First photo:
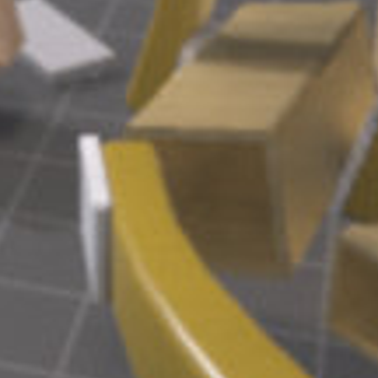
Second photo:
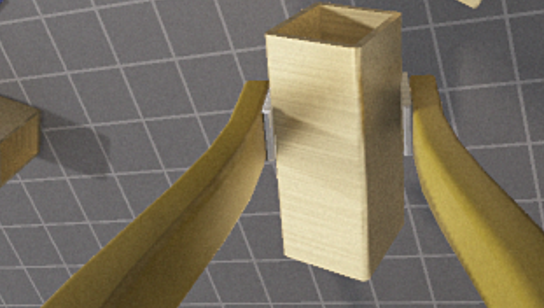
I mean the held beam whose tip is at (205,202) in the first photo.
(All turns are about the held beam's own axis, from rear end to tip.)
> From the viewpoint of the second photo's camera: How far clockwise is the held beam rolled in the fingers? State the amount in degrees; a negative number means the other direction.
26
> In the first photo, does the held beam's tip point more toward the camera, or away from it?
toward
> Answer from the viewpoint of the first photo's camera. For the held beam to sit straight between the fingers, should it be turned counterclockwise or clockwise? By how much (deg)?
clockwise, 26°
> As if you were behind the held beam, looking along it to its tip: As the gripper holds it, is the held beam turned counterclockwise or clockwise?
clockwise
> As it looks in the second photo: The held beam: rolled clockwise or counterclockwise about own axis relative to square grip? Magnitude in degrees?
clockwise, 26°
